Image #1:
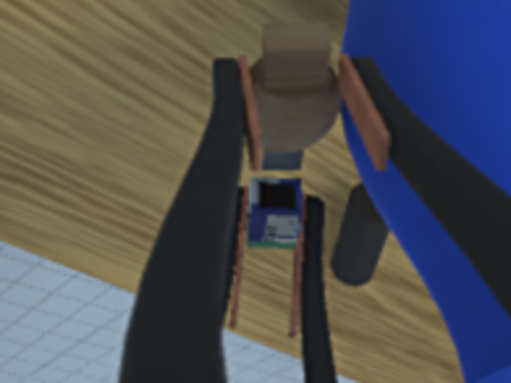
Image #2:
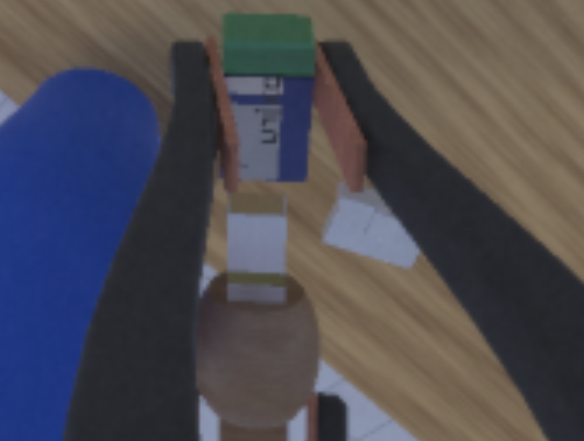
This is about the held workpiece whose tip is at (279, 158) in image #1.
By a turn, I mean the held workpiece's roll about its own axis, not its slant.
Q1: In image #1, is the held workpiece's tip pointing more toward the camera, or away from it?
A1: Away
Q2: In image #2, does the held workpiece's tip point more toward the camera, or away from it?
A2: Toward
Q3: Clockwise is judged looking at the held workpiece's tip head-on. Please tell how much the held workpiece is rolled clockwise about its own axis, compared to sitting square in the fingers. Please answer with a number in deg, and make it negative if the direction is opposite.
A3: 0
